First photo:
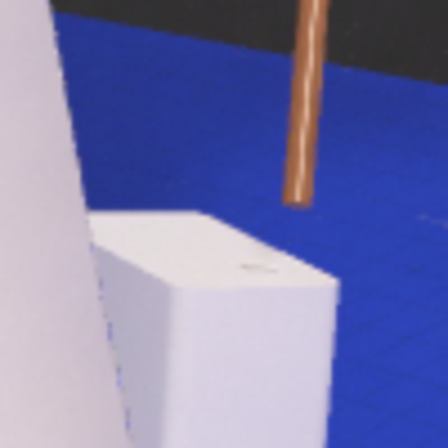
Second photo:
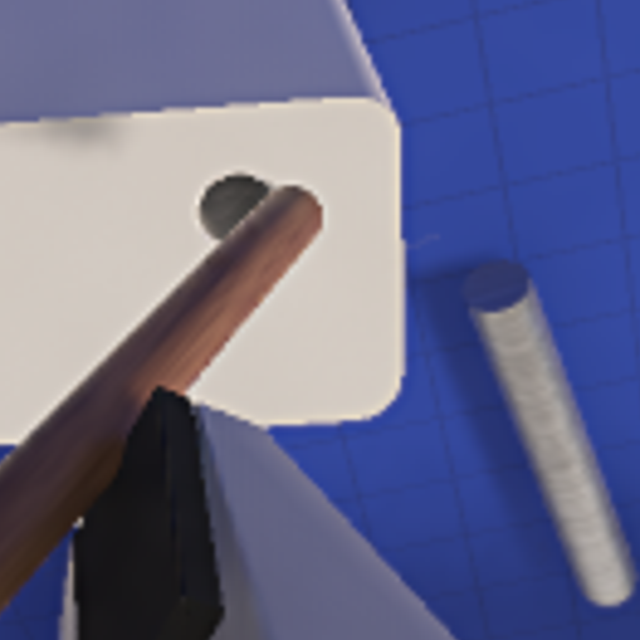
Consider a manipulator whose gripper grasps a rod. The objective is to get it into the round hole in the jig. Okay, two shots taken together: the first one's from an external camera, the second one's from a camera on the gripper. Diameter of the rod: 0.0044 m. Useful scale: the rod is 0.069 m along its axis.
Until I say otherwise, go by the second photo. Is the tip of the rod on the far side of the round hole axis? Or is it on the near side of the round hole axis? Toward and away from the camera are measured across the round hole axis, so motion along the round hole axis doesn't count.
near side
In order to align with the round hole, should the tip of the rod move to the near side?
no
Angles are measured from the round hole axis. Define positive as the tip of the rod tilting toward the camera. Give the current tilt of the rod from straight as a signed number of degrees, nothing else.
-16
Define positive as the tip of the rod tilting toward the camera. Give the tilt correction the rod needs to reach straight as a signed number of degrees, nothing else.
16
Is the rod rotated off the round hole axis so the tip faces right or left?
right
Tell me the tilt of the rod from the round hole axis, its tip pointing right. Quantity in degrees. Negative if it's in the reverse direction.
17
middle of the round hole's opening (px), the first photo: (257, 266)
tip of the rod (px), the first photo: (296, 205)
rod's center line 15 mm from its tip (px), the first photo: (305, 104)
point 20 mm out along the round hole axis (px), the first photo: (267, 131)
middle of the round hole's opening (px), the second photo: (238, 212)
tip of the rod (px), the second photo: (291, 216)
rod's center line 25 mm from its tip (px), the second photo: (192, 325)
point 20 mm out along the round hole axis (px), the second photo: (269, 346)
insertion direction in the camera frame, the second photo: [0.01, -0.43, 0.90]
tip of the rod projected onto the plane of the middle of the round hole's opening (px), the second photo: (275, 158)
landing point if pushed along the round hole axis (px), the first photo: (291, 270)
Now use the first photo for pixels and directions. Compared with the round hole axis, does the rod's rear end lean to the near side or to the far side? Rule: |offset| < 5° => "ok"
far side
